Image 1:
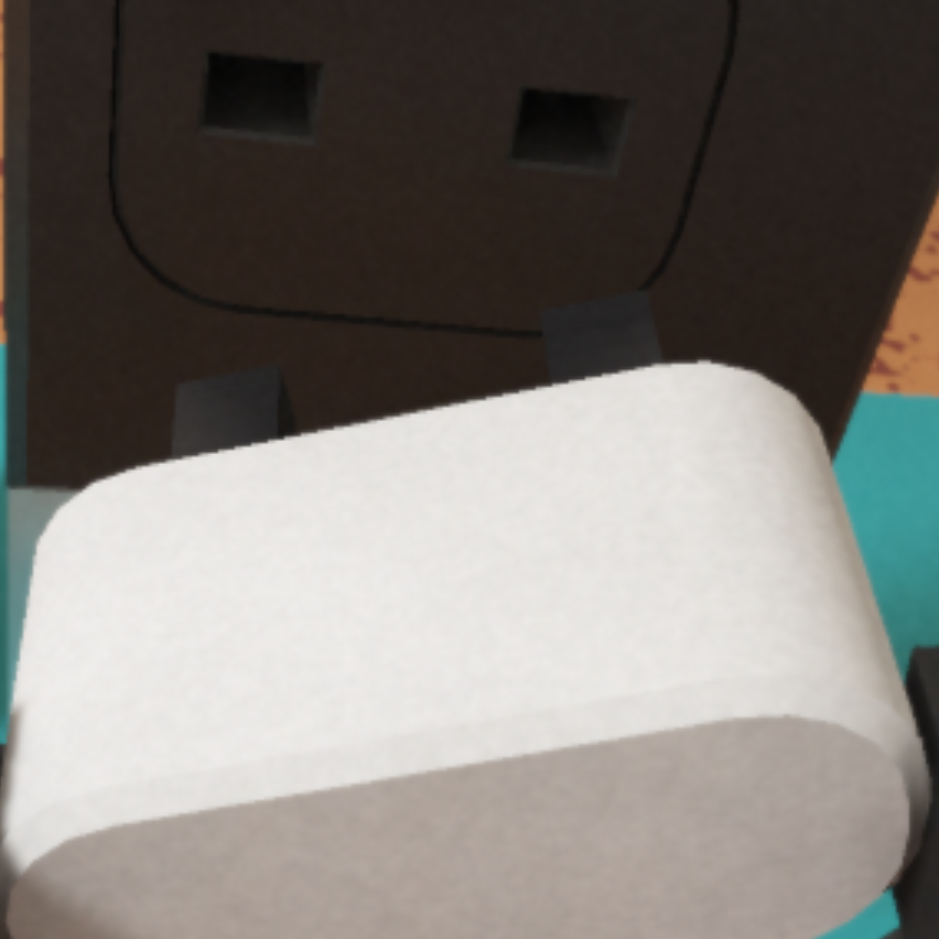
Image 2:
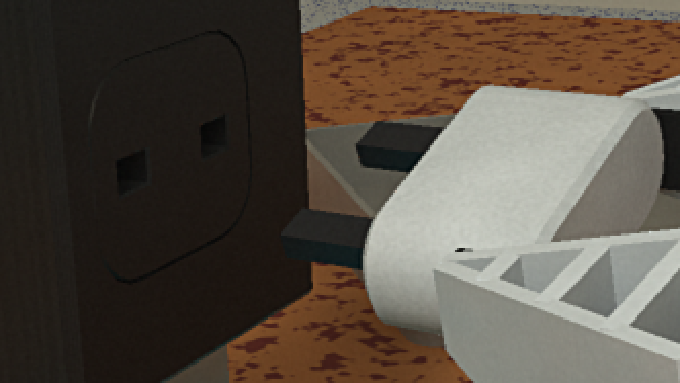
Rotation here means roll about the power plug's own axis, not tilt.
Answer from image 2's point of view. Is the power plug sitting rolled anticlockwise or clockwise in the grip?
anticlockwise

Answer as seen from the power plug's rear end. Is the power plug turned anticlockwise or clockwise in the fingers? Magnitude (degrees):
anticlockwise, 10°

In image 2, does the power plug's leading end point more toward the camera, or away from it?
away

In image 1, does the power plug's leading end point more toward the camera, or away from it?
away

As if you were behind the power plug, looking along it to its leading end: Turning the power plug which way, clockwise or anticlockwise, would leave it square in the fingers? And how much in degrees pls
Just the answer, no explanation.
clockwise, 10°
